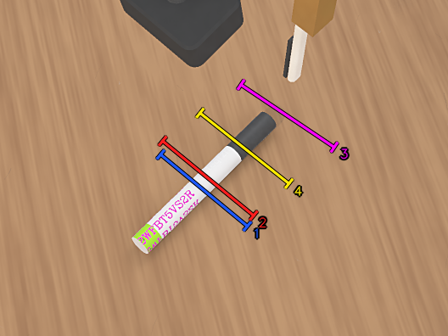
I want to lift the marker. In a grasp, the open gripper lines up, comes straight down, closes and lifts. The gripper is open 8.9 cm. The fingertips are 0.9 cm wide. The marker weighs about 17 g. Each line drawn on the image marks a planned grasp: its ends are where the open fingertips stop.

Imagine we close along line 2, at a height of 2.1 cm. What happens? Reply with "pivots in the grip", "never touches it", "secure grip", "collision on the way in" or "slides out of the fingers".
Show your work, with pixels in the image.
Open fingertips: (162, 141) and (253, 215)
Way in: clear.
Between the pads: nothing. They close 0.5 cm short of it.
Answer: never touches it
